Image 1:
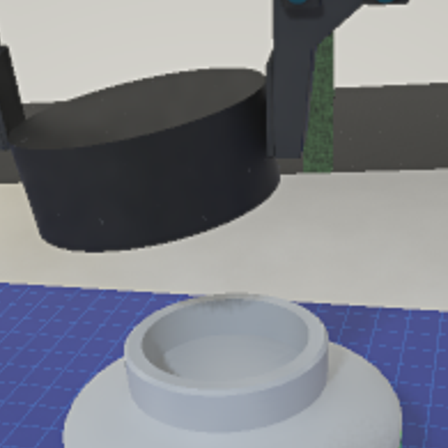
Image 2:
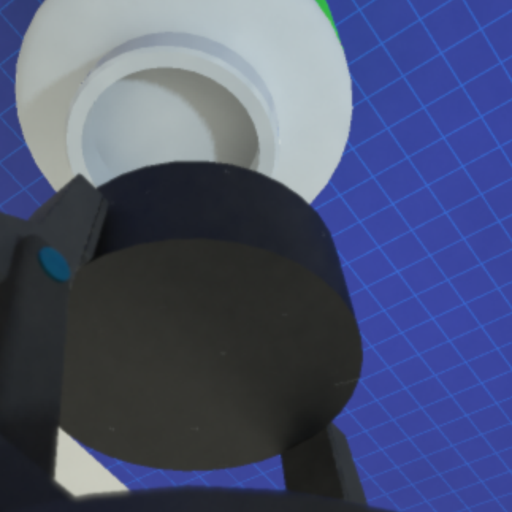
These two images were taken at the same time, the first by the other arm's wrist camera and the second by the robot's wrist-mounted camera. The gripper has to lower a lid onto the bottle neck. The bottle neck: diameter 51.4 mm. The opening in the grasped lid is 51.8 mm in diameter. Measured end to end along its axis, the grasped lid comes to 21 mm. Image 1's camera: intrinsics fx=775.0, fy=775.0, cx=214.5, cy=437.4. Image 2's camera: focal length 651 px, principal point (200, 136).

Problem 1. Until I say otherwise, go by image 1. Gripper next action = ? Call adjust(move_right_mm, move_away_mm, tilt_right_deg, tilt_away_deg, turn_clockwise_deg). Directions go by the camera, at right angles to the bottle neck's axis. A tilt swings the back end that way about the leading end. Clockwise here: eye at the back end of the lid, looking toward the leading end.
adjust(12.7, -3.6, 7, -1, 0)
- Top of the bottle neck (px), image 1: (225, 336)
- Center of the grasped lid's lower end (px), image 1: (158, 200)
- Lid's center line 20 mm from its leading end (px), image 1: (136, 109)
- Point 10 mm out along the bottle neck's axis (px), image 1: (222, 300)
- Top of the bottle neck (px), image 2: (169, 151)
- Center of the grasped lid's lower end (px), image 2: (193, 281)
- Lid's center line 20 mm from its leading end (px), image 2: (192, 365)
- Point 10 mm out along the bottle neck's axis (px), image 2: (164, 172)
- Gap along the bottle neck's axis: 34.5 mm
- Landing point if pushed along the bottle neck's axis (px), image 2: (206, 189)
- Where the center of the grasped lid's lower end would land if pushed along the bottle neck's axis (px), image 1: (174, 334)
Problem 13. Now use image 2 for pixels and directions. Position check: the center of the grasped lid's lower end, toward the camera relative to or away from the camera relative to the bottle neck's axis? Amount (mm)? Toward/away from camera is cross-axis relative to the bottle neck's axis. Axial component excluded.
Away, 8.1 mm
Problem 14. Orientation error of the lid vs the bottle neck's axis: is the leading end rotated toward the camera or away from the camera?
Toward
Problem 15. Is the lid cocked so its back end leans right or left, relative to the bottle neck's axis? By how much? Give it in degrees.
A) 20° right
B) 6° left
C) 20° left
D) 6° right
D
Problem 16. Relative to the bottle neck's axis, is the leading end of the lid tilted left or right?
Left
